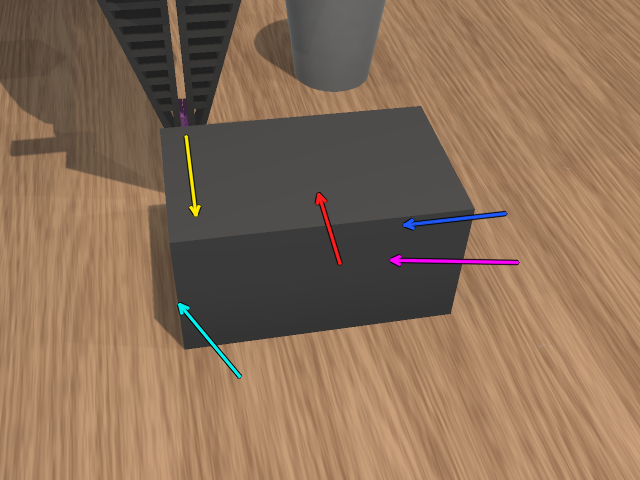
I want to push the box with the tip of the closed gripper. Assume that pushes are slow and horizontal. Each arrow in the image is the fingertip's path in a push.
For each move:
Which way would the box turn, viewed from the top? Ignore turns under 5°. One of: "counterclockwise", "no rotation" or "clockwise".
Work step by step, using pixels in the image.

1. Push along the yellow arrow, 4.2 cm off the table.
Center of mass: (307, 222)
Path: (186, 136) to (195, 214)
Looking along the push, its line passes 5.0 cm right of the center of mass.
Pushing on the right turns it counterclockwise.
Answer: counterclockwise
